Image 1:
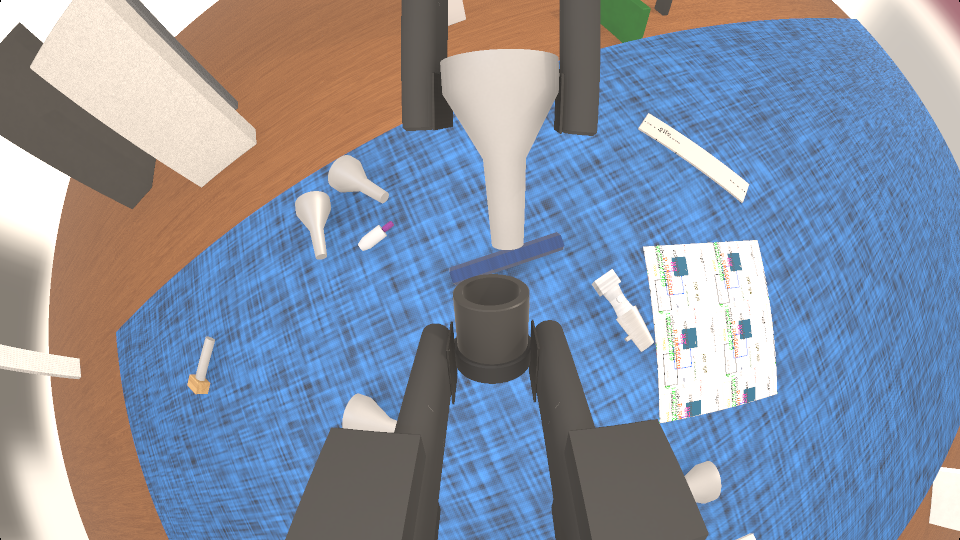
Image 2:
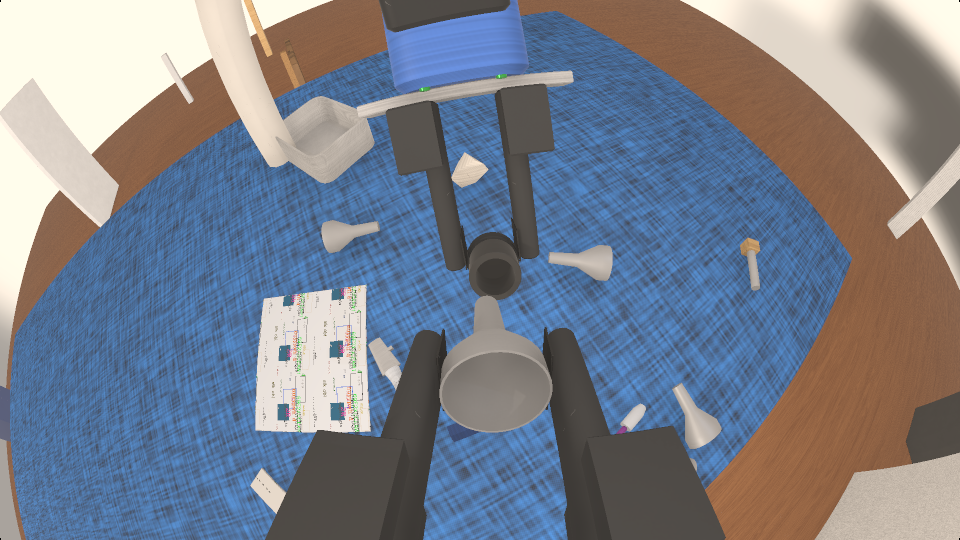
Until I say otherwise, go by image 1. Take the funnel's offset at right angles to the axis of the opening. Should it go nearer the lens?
Yes
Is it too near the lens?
No
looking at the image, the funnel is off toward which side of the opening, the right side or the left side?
the right side
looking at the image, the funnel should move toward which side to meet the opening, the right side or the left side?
the left side
